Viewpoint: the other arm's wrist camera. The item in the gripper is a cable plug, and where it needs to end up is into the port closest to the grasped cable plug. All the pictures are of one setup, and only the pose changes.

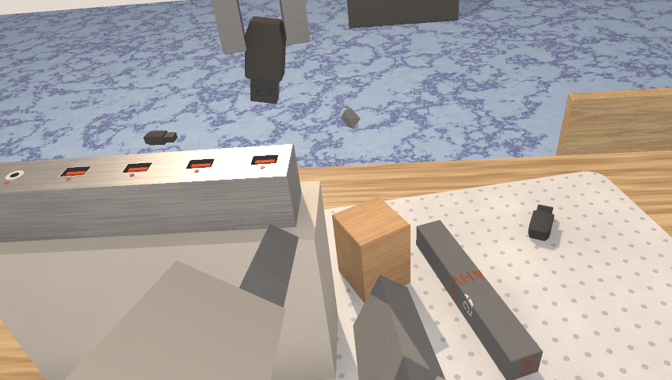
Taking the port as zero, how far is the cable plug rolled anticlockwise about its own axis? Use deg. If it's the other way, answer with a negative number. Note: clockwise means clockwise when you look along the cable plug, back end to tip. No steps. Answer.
-2

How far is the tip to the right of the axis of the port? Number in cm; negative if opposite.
0.5

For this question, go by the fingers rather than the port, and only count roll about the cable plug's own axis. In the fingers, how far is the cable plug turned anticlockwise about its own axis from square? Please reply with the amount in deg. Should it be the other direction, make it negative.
-13

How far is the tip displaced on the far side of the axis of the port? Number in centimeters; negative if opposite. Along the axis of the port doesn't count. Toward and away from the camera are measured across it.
0.4
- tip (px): (264, 99)
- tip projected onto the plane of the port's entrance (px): (275, 153)
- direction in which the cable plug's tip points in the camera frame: [-0.10, 0.82, 0.56]

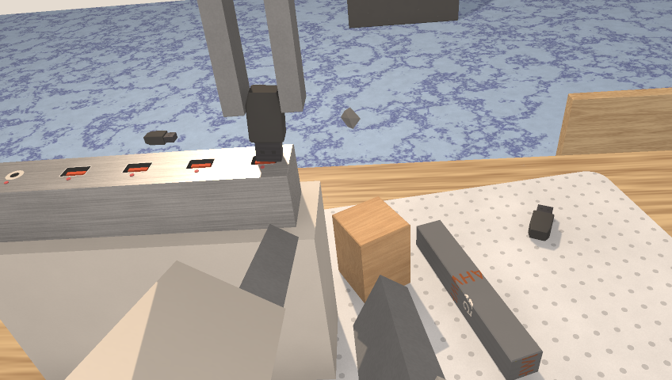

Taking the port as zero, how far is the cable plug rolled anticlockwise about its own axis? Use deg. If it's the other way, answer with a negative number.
0

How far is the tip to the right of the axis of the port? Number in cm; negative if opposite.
0.3

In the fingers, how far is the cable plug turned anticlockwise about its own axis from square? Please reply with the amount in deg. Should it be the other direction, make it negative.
0
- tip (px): (270, 157)
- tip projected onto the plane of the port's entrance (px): (270, 159)
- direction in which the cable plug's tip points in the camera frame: [0.00, 0.82, 0.57]

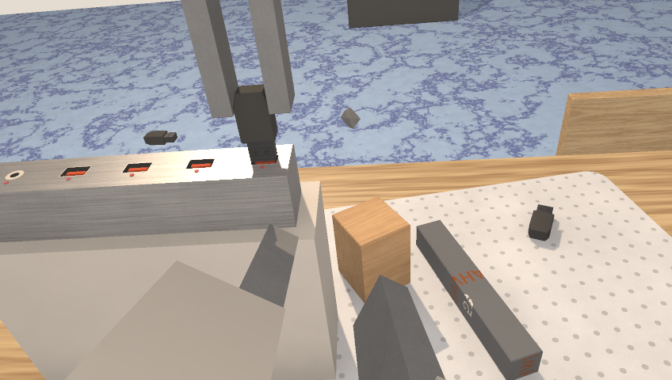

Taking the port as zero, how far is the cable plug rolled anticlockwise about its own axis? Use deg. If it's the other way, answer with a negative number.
0

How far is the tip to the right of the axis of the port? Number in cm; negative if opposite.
0.0

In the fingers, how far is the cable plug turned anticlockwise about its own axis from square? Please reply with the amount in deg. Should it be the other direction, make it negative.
0

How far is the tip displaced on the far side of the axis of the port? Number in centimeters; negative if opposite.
0.0

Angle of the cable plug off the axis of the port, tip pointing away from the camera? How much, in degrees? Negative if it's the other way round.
0
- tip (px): (264, 157)
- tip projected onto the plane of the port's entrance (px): (264, 159)
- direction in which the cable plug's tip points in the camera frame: [0.08, 0.82, 0.57]

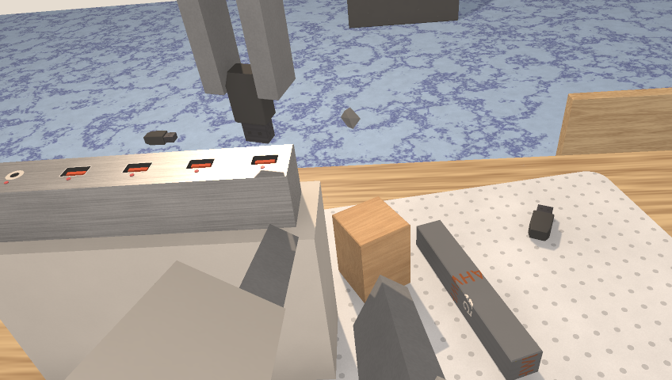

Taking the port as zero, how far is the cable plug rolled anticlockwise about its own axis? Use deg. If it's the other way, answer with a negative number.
-17

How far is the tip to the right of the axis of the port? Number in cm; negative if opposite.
0.0

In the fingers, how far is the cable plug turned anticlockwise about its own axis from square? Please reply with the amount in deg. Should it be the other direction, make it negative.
0

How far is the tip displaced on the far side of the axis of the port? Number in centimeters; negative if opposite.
0.0

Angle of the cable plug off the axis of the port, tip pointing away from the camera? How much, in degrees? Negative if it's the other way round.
5
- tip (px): (260, 138)
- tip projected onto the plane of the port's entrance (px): (265, 159)
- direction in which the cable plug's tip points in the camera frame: [0.09, 0.76, 0.65]

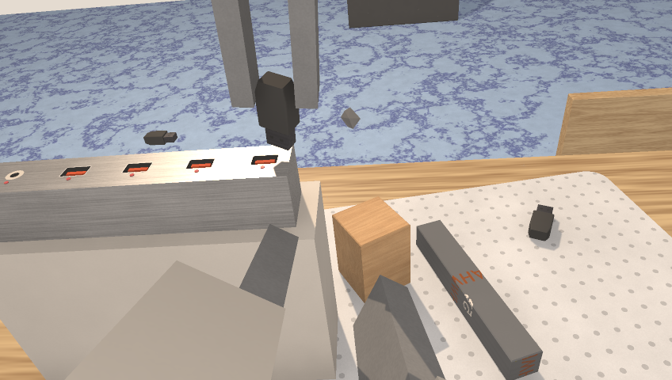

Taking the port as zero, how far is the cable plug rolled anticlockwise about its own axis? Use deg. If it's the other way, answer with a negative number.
-25

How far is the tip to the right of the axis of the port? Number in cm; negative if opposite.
0.9

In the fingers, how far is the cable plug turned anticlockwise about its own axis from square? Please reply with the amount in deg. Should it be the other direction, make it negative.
-25

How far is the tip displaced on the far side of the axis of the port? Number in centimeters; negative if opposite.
0.0

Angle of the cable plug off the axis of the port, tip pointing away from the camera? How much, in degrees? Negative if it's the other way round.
13
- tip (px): (281, 142)
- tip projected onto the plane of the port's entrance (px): (283, 156)
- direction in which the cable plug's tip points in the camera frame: [-0.01, 0.68, 0.74]

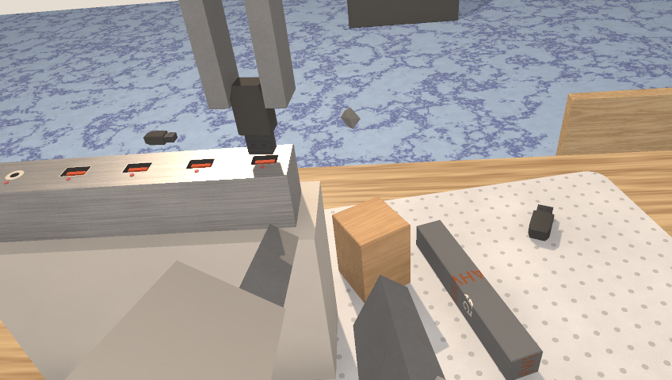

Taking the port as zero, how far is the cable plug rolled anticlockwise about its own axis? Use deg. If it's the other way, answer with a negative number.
-8

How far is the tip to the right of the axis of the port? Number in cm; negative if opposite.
0.0

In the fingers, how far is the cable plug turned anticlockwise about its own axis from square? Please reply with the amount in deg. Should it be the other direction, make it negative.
-1

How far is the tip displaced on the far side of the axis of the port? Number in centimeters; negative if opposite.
0.0

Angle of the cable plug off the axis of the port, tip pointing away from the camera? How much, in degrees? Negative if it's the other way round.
2
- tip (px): (262, 150)
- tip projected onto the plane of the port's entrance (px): (264, 159)
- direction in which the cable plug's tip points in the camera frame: [0.08, 0.80, 0.60]

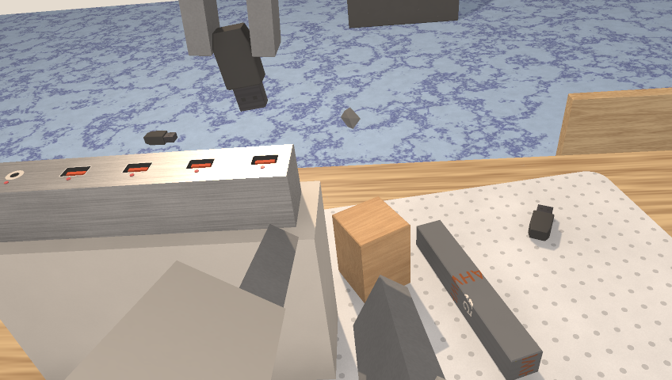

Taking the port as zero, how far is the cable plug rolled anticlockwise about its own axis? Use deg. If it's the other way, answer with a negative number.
0

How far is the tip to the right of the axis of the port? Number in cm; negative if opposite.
0.0

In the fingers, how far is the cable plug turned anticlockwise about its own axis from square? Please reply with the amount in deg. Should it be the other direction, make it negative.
0

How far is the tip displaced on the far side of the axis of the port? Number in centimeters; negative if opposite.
0.2

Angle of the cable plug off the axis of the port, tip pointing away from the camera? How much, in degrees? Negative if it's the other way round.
-2
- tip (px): (254, 106)
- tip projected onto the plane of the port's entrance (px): (265, 158)
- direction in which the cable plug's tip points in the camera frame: [0.20, 0.81, 0.55]

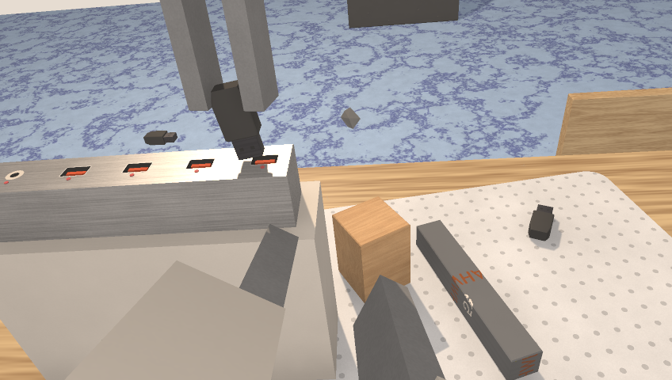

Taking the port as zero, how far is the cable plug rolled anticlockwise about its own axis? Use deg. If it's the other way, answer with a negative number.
2

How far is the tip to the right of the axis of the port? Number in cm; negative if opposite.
-0.5

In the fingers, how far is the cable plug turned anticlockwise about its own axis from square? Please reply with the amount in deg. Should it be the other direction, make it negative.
13

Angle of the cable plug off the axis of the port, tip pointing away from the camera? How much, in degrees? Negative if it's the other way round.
-4
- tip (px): (252, 154)
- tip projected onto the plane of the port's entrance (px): (253, 160)
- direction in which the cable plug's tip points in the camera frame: [0.22, 0.81, 0.54]
